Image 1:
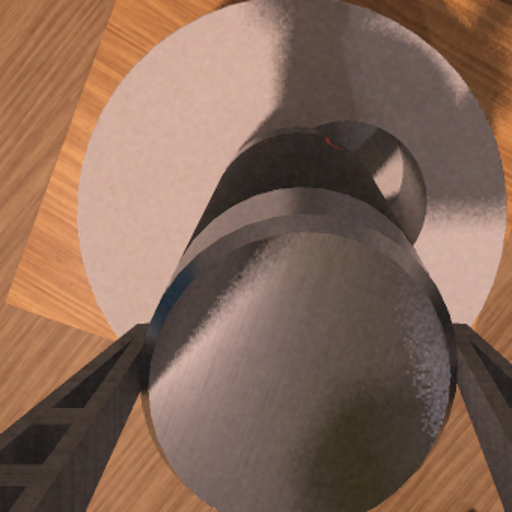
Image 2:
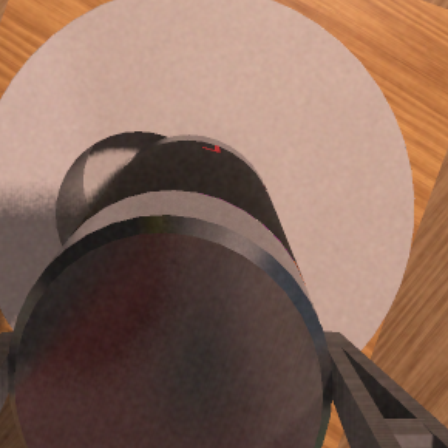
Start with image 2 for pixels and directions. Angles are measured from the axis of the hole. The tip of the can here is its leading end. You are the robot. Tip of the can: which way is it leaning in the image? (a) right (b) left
a
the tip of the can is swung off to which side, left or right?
right
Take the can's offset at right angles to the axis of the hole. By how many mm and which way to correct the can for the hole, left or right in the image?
15.9 mm left
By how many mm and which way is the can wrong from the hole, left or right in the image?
15.9 mm right
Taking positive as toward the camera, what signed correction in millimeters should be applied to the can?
-3.4 mm
